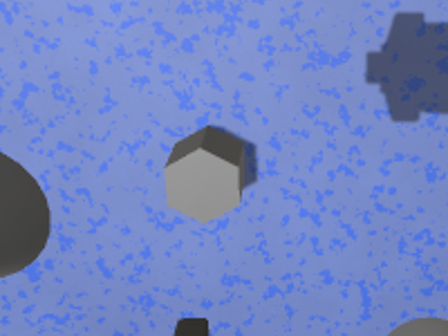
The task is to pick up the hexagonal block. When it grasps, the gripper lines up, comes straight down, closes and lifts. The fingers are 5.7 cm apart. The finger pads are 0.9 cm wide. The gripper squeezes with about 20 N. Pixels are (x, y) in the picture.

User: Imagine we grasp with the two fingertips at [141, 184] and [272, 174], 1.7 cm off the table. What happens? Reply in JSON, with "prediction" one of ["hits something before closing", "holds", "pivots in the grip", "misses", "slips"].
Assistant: {"prediction": "holds"}
